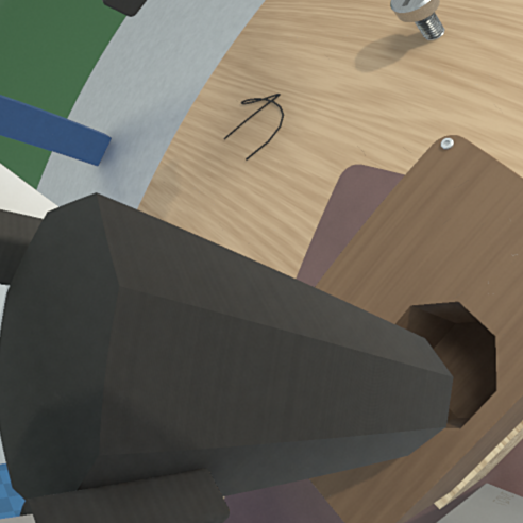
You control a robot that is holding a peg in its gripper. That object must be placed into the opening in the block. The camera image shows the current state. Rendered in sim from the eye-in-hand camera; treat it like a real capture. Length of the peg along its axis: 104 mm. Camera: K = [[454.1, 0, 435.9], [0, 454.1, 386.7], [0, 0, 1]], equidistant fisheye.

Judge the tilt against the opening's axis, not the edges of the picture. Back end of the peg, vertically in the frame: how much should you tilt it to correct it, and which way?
4°, down
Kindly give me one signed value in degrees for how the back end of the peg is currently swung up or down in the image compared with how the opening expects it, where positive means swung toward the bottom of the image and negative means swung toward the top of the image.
-4°
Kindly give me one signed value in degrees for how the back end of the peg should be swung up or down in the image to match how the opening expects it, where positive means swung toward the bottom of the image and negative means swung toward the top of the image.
+4°
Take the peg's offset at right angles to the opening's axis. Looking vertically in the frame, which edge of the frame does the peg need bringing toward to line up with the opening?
The top edge
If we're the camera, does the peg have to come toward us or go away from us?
toward us
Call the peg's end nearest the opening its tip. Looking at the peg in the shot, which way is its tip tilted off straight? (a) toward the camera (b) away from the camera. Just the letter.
b
